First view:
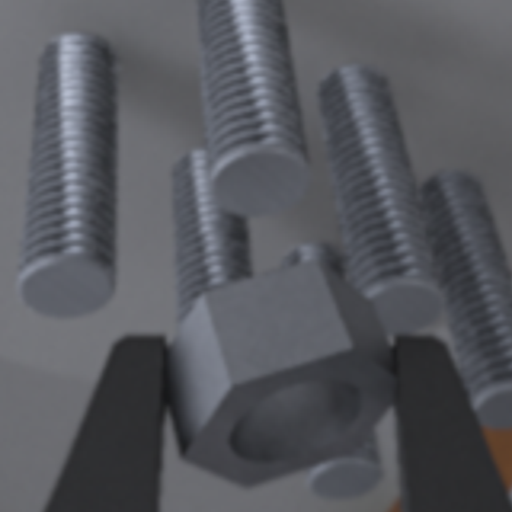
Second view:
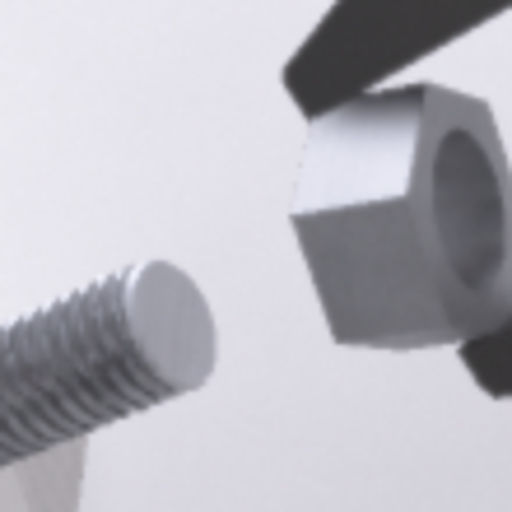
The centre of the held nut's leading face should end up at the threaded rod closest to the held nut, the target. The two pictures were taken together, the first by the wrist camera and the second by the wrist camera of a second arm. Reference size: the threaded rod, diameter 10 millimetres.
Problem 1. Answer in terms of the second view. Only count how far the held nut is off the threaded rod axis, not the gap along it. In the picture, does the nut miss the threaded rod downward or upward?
It misses upward in the picture.

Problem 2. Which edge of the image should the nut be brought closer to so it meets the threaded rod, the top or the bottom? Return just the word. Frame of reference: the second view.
bottom

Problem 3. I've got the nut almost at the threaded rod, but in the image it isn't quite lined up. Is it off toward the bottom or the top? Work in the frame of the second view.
top

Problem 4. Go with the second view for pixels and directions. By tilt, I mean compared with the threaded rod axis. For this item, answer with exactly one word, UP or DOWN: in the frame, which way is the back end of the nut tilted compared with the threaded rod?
DOWN

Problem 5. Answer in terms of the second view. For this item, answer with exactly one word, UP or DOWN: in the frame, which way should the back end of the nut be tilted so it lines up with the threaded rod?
UP

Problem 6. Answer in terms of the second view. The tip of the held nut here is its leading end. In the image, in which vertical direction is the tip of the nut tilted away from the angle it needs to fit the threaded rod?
Up
